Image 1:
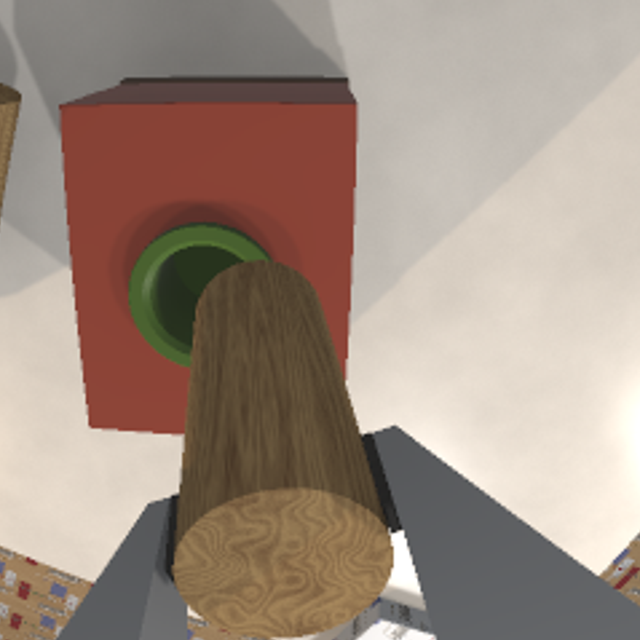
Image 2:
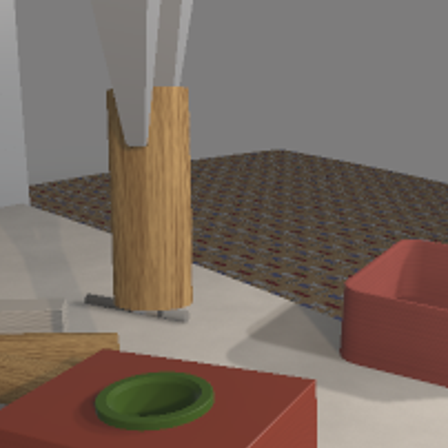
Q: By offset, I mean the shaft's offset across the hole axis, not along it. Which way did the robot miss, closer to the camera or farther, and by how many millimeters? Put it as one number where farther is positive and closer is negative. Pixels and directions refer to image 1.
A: -13.7 mm
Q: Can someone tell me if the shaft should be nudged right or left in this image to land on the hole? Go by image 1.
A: It should be nudged left.
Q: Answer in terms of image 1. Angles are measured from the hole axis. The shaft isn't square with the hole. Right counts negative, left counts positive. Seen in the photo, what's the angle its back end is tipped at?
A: -7.2°
